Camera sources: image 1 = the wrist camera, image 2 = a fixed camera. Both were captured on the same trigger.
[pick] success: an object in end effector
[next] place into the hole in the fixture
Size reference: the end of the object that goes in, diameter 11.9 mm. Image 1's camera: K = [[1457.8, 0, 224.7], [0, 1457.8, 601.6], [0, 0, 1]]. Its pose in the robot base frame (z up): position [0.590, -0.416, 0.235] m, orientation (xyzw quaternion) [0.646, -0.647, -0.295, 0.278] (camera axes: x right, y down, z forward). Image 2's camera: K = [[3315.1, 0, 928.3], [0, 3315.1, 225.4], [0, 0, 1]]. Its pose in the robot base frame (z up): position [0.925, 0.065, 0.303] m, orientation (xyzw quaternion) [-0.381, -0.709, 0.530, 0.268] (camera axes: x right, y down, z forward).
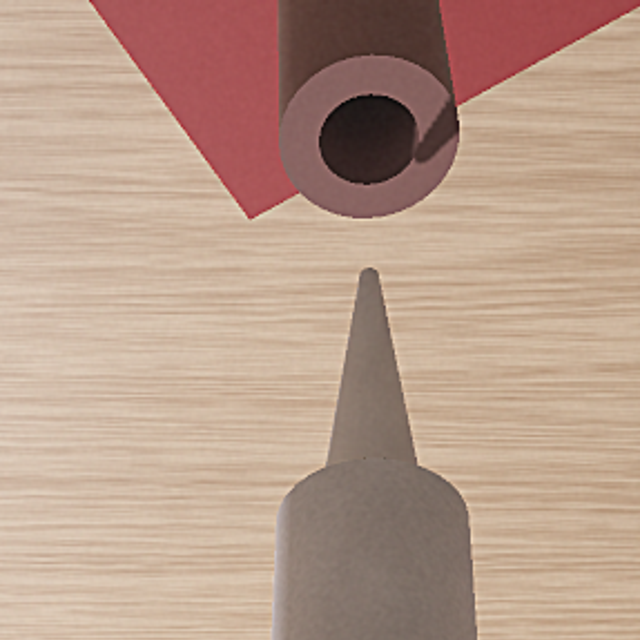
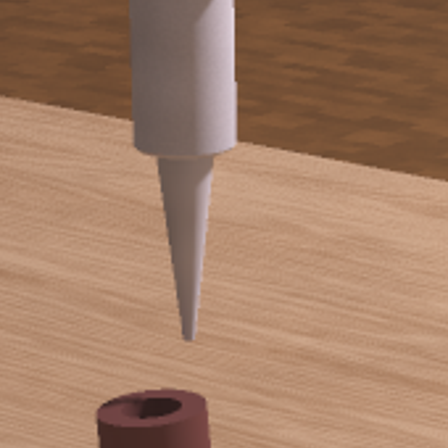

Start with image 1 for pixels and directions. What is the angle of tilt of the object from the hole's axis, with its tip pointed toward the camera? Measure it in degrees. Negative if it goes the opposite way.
3

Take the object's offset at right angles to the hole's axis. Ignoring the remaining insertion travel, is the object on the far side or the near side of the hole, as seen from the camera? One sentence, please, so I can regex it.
It is on the far side.

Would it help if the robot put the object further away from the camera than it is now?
No

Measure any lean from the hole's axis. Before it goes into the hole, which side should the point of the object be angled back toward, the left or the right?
It should be angled back toward the left.

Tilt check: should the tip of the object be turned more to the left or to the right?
left
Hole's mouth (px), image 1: [368, 140]
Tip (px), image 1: [369, 275]
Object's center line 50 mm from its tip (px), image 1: [372, 587]
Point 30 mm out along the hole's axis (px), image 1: [381, 285]
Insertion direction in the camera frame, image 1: [0.02, -0.74, 0.67]
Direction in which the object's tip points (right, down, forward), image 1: [0.05, -0.78, 0.62]
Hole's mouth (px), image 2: [151, 407]
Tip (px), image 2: [189, 339]
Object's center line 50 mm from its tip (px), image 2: [183, 102]
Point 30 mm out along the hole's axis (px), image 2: [137, 267]
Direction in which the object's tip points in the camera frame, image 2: [-0.04, 0.96, 0.27]
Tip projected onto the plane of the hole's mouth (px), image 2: [193, 390]
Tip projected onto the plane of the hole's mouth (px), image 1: [365, 224]
